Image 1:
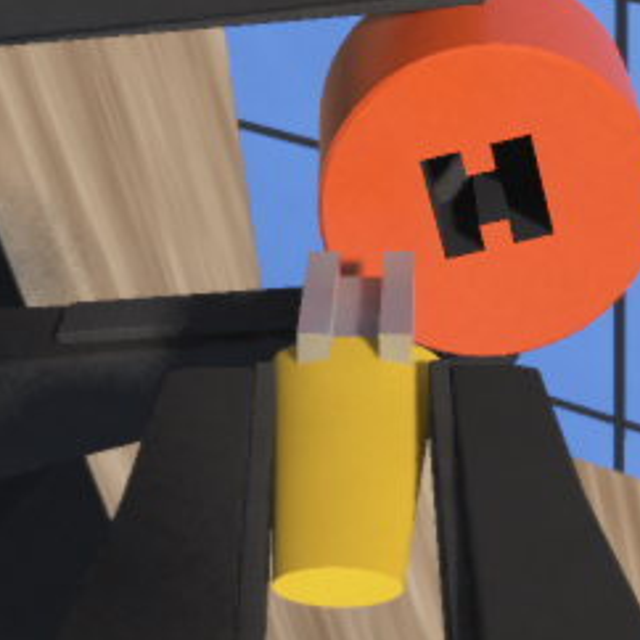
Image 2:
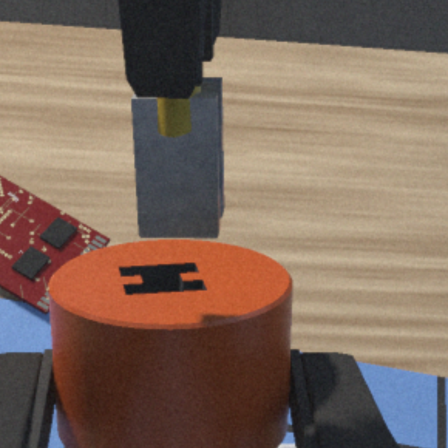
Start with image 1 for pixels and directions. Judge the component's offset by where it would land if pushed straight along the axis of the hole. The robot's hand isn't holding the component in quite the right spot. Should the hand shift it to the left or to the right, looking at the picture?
It should shift it to the right.
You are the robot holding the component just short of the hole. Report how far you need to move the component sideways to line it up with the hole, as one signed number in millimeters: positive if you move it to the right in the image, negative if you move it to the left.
+10 mm
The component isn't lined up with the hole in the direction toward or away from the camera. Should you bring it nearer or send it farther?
Nearer
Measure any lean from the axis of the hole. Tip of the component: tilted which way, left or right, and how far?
3° to the right
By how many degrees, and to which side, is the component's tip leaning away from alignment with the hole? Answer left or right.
3 degrees, right
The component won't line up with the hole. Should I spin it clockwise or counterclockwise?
Spin it 14° counterclockwise.
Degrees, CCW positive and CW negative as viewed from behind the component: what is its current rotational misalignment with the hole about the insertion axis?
-14°
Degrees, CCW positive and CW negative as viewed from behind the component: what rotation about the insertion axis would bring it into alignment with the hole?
14°
